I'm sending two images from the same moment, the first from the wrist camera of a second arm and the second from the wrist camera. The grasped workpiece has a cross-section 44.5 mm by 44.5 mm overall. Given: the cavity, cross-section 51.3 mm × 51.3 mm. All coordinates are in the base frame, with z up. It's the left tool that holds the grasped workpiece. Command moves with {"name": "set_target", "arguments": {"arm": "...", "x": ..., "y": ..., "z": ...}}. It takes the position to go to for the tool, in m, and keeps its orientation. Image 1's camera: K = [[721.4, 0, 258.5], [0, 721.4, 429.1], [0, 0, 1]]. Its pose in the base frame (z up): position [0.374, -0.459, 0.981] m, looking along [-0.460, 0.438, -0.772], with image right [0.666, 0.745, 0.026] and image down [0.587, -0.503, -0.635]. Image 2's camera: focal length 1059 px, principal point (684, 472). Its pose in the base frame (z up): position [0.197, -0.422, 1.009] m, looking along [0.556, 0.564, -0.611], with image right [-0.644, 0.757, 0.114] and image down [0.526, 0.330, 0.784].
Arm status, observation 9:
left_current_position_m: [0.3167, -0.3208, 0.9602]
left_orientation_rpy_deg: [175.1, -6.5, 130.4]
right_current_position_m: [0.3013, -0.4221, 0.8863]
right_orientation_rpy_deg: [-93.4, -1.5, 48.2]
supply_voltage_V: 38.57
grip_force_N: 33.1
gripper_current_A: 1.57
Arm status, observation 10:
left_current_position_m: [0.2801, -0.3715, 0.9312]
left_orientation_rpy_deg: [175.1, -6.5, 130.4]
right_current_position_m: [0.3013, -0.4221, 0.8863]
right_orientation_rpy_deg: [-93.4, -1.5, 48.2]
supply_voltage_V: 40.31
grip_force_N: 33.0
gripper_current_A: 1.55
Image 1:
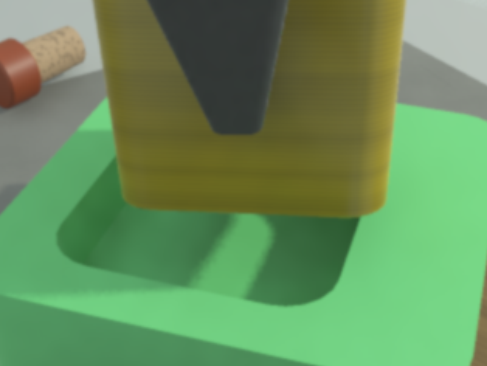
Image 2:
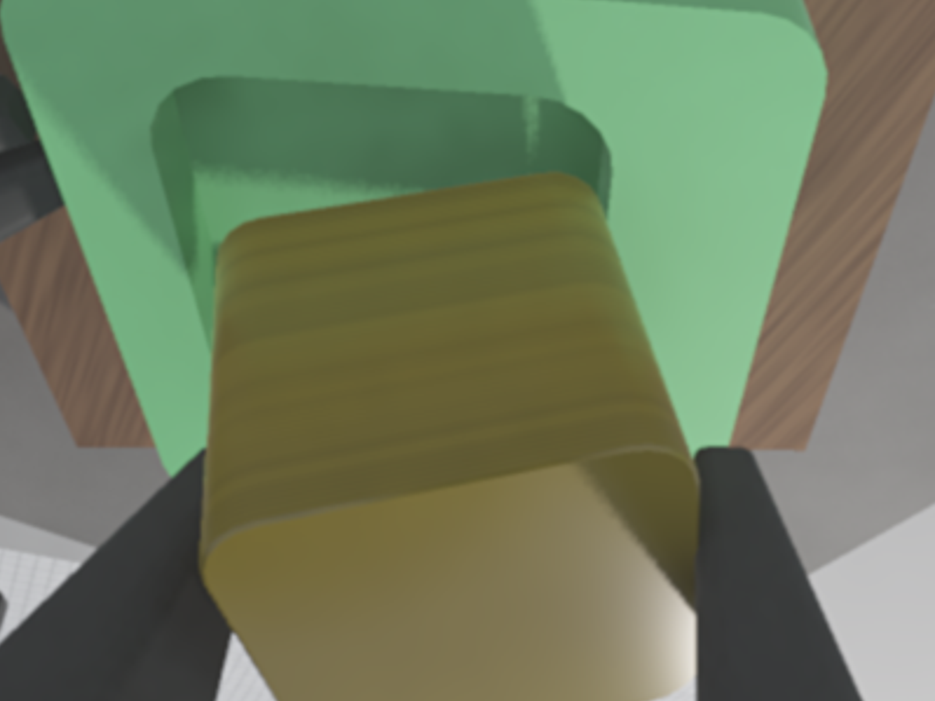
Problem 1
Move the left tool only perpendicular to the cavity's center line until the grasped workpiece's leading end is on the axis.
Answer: {"name": "set_target", "arguments": {"arm": "left", "x": 0.2775, "y": -0.3791, "z": 0.9312}}
